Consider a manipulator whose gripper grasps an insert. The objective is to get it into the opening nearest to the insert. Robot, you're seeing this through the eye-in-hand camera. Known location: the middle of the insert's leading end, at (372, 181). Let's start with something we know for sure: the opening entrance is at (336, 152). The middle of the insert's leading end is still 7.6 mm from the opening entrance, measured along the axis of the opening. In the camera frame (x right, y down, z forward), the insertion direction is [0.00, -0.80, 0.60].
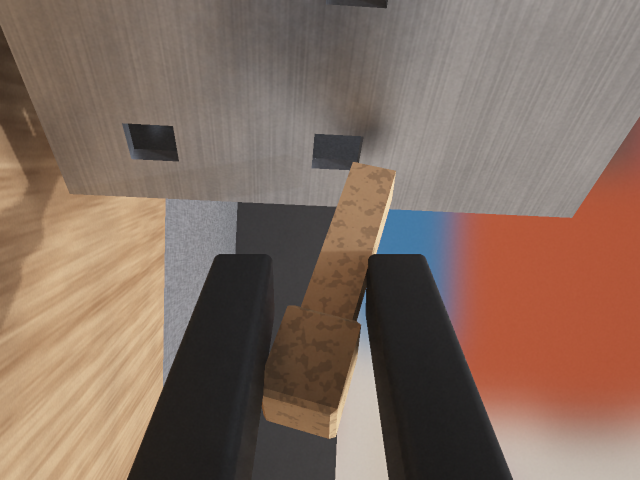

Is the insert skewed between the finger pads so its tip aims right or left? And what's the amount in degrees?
16° right
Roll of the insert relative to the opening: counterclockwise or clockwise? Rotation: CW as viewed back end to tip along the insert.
Counterclockwise
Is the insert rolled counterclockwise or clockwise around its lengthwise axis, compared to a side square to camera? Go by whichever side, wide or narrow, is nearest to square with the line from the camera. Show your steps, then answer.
Across its tip, its midline runs from (352, 176) to (393, 185)
Square to the camera, that would run from (352, 174) to (393, 187)
So it's rolled about 8° counterclockwise
Final answer: Counterclockwise
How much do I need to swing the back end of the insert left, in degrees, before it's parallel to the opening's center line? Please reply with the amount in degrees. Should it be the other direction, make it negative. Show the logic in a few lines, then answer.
Tip at (372, 181)
50 mm back along its center line: (310, 374)
If it were straight, that would be at (388, 384)
The difference has a component of 76.9 px left
At about 5.48 px/mm, that's 76.9 / 5.48 = 14.0 mm
Its back end leans asin(14.0 / 50) = 16° that way, so its tip points right
Final answer: -16
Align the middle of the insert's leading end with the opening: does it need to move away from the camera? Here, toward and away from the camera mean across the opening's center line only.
No
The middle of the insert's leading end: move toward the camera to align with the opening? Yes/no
Yes
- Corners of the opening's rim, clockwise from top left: (314, 133), (363, 136), (357, 170), (311, 168)
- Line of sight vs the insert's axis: 48°
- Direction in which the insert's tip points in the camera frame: [0.28, -0.77, 0.58]
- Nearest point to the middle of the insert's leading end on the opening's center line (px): (337, 176)
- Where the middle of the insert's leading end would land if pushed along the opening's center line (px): (371, 158)
